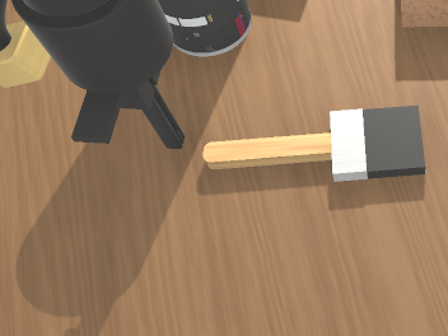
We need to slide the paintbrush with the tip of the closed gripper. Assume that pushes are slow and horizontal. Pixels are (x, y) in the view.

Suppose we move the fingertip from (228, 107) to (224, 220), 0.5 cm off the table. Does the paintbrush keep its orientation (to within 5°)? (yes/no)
no
